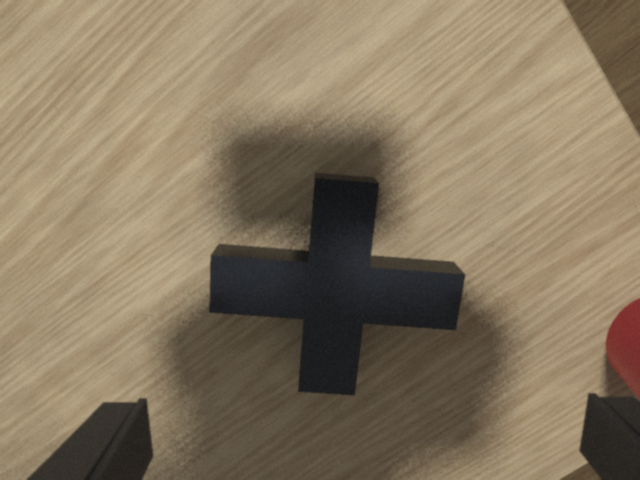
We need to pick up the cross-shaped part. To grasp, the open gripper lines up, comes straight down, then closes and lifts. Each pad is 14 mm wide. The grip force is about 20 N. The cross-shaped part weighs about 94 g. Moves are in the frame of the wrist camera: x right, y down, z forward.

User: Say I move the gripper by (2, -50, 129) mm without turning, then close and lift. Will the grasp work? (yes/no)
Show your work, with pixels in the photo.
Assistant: Open fingertips: (252, 214) and (437, 212)
Their height above the table: 3 mm
Way in: clear.
The fingers overlap it by 17 mm from their tips.
Width at the pads: 29 mm
Once gripped, the pads press on it about 5° from head-on.
Weight: about 94 g
Center of mass: (335, 286), 34 mm horizontally from the middle of where it's gripped
The pads can hold that.
Answer: yes
